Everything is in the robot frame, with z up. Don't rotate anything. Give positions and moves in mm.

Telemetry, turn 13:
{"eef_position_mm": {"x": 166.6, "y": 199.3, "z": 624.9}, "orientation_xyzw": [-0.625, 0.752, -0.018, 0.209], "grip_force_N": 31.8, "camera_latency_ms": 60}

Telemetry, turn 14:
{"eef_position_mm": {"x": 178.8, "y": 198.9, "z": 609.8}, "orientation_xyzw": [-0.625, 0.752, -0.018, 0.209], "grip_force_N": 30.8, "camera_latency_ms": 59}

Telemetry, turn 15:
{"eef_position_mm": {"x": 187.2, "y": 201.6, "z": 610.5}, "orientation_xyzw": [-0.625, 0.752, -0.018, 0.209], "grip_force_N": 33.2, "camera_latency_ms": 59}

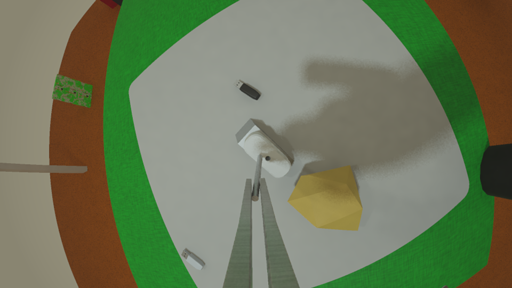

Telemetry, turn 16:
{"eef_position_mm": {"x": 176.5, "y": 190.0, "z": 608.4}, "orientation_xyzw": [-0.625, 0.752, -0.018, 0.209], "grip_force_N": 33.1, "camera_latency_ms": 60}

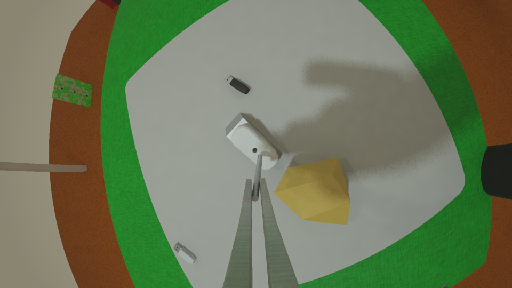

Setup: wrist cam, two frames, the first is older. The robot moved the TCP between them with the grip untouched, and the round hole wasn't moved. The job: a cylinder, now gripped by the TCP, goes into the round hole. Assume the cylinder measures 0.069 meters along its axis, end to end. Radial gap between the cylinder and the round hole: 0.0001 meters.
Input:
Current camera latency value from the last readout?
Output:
60 ms
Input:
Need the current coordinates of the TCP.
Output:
{"x": 176.5, "y": 190.0, "z": 608.4}
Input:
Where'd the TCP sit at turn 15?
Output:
{"x": 187.2, "y": 201.6, "z": 610.5}
